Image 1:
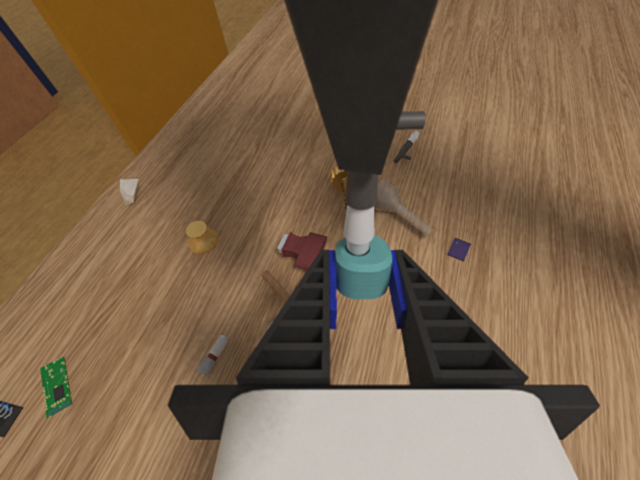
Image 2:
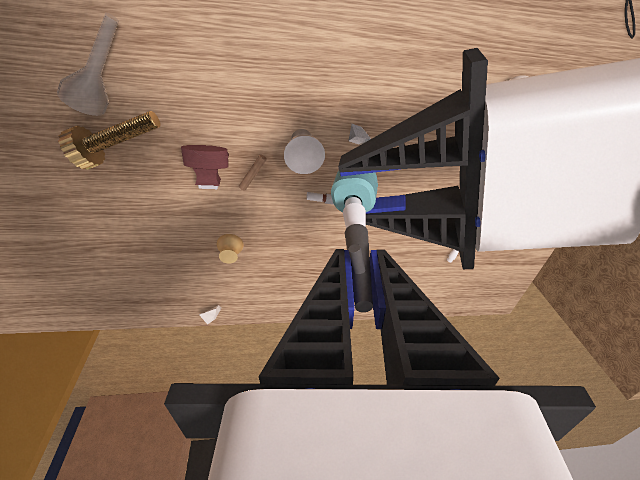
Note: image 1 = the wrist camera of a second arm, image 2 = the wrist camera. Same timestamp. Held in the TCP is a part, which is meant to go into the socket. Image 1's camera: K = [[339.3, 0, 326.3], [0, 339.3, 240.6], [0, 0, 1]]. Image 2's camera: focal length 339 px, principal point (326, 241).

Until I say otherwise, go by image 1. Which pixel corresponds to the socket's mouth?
(357, 248)
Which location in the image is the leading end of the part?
(357, 246)
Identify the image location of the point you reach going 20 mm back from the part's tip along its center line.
(360, 207)
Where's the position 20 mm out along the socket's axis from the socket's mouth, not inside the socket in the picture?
(360, 202)
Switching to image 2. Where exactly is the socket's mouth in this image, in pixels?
(353, 202)
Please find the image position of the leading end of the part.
(353, 203)
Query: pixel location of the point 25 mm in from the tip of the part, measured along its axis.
(356, 235)
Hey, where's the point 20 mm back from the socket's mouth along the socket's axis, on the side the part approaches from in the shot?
(346, 227)
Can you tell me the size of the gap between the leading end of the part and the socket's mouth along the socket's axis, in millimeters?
1
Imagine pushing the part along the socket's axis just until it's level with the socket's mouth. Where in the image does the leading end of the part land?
(353, 202)
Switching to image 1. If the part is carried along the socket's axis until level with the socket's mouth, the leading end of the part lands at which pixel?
(357, 248)
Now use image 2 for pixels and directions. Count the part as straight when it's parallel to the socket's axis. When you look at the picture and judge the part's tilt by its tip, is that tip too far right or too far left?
The tip is too far left.
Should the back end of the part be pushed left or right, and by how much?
Left, 11°
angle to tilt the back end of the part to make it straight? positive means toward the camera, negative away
-3°
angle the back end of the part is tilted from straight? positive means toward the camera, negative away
+3°
